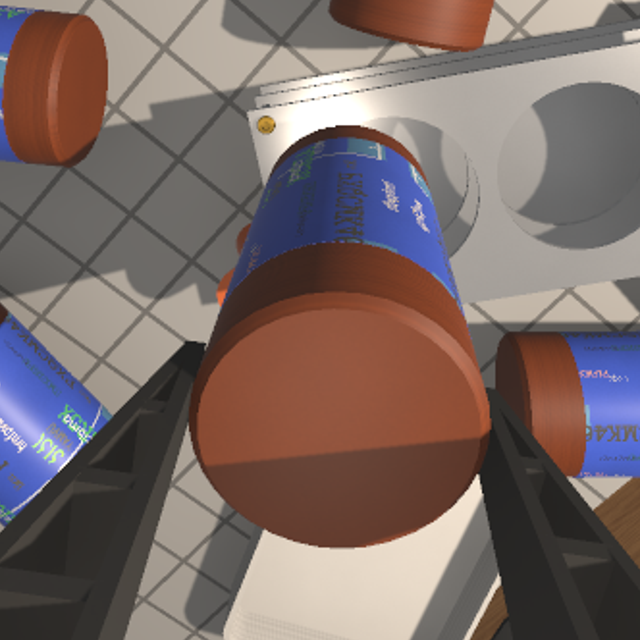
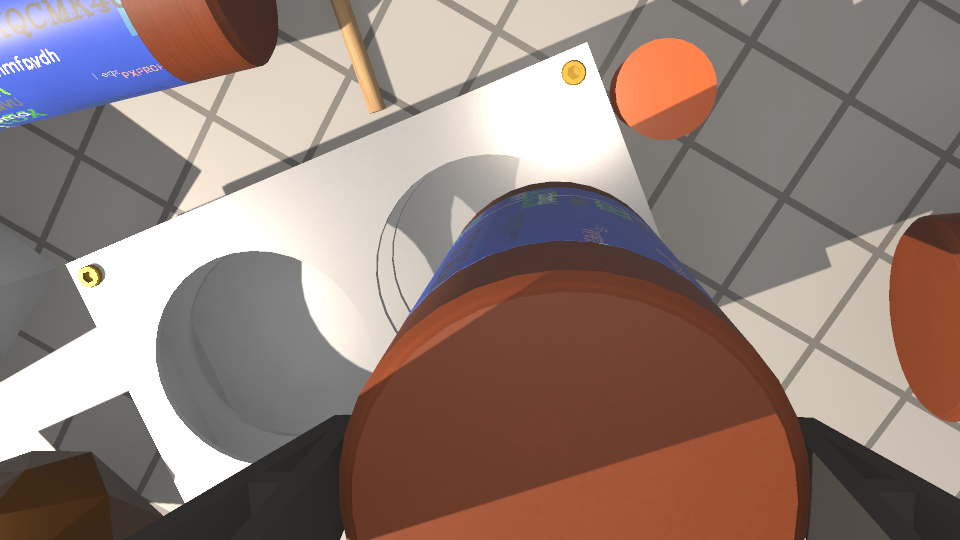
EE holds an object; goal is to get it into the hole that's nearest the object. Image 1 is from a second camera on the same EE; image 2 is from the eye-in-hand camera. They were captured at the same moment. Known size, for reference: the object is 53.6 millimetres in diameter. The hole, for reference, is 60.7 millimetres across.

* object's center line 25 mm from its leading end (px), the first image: [345, 235]
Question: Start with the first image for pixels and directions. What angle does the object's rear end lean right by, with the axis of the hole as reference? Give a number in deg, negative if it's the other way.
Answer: -1
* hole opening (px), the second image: [492, 273]
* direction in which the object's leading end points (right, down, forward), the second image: [0.08, -0.20, 0.98]
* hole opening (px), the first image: [391, 201]
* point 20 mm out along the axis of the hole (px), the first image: [396, 225]
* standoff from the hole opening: 1.33 cm
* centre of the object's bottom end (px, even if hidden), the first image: [347, 202]
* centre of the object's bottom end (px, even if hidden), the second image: [555, 292]
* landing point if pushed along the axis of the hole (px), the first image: [346, 187]
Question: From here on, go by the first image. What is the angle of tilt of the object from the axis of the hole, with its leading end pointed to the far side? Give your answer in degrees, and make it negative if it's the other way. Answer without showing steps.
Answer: 0
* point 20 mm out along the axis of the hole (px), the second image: [485, 291]
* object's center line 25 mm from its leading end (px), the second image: [557, 319]
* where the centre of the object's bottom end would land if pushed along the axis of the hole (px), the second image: [556, 281]
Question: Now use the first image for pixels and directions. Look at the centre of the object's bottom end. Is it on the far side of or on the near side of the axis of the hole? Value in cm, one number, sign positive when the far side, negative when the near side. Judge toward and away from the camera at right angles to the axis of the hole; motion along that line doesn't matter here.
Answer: -0.67
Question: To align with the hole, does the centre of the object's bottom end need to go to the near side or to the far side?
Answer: far side
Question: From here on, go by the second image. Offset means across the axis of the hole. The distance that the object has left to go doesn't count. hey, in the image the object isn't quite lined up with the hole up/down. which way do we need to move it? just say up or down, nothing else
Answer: up
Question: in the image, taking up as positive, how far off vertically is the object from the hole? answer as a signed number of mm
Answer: -1.6 mm
